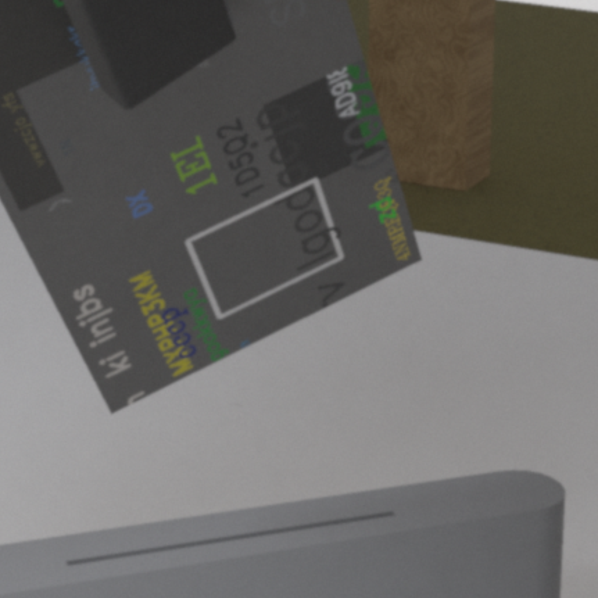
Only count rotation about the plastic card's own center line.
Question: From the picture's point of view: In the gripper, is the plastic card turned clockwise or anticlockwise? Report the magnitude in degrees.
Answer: 13° clockwise

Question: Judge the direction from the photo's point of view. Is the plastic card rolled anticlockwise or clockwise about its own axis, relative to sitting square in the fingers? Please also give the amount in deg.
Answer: 13° clockwise

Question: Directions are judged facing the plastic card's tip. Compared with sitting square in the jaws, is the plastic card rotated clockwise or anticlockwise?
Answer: anticlockwise
